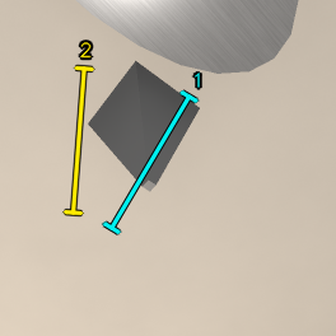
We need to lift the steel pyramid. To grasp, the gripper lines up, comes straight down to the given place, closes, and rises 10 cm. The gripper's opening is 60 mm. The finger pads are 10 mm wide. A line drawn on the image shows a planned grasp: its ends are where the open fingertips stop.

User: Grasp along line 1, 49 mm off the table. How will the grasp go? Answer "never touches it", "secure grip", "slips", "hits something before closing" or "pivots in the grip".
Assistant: secure grip
